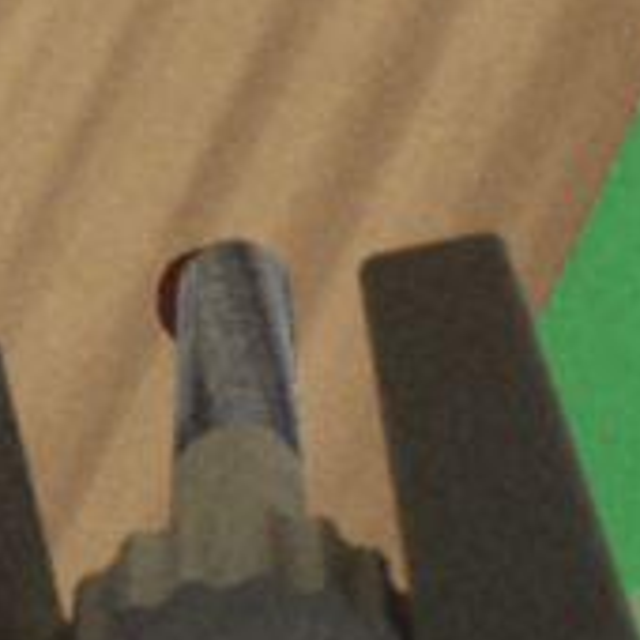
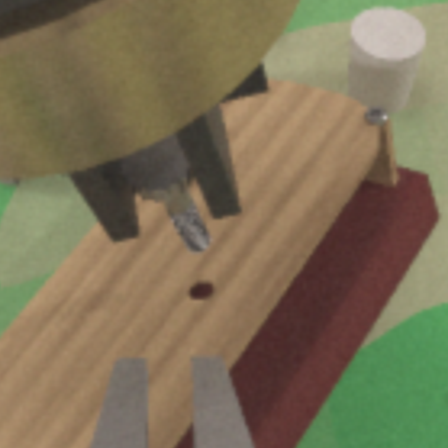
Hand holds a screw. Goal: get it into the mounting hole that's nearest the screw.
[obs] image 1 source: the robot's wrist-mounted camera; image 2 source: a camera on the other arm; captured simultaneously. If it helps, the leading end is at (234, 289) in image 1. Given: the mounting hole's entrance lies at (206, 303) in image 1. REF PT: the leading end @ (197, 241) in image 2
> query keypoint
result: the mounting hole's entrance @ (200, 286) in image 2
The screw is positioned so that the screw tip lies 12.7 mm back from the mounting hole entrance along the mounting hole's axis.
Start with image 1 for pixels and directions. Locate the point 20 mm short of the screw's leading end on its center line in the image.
(238, 482)

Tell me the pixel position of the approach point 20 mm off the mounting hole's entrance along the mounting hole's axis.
(186, 343)

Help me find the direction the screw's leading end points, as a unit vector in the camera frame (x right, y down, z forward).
[-0.02, -0.18, 0.98]

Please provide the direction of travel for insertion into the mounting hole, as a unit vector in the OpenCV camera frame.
[0.02, 0.15, 0.99]

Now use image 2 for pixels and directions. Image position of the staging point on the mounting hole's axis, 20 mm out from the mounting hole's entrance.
(179, 225)

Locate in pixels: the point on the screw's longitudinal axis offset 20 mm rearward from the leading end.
(178, 201)

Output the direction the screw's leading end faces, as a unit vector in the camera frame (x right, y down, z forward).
[0.19, 0.40, 0.90]

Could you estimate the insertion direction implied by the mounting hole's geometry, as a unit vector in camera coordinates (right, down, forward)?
[0.21, 0.67, 0.71]

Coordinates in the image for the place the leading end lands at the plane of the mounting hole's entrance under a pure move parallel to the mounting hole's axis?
(209, 279)

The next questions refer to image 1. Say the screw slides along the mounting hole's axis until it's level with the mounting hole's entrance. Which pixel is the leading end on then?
(242, 269)

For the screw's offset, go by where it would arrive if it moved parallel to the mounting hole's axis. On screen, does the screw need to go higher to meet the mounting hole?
No

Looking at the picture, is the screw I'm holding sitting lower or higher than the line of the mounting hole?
higher

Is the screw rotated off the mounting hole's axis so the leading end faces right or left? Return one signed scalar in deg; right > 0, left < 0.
-2

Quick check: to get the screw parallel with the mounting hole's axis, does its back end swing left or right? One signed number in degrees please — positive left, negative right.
2

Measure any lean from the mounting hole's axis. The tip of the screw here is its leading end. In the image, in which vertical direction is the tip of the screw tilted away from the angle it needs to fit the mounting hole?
Up

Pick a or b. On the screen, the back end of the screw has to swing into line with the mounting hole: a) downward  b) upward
b

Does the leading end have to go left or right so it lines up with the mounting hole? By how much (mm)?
2.1 mm left

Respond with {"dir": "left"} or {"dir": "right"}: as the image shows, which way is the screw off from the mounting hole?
{"dir": "right"}
